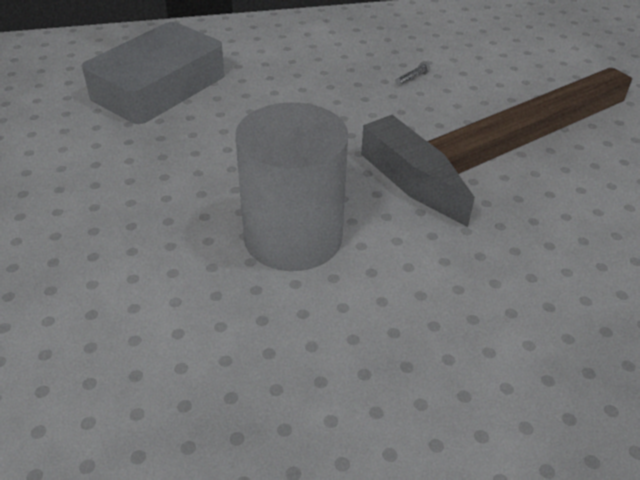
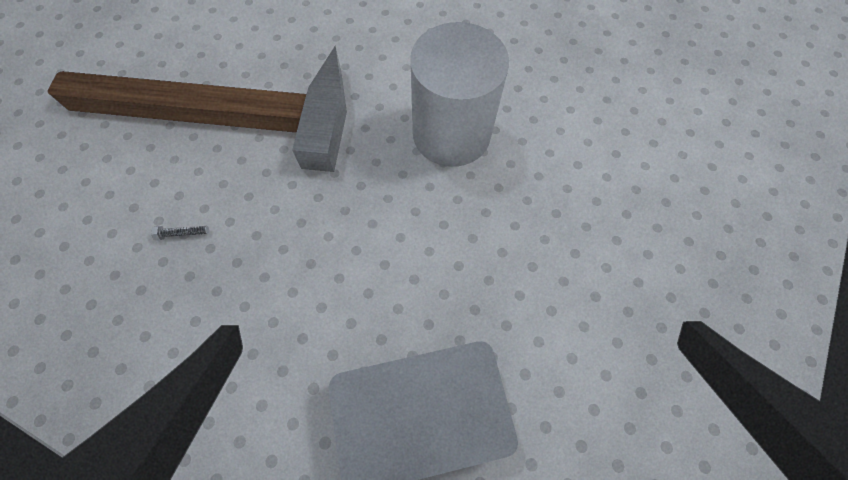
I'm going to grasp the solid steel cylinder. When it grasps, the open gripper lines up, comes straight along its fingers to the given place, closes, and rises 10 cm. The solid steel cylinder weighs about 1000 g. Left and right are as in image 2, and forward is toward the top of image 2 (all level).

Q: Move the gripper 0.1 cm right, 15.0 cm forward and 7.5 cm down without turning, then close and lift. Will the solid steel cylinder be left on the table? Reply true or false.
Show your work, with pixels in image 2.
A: Open fingertips: (340, 72) and (544, 71)
Their height above the table: 5.5 cm
Way in: clear.
The fingers overlap it by 1.6 cm from their tips.
Width at the pads: 5.0 cm
Once gripped, the pads press on it head-on.
Weight: about 1000 g
Center of mass: (455, 100)
The pads can hold that.
Answer: false
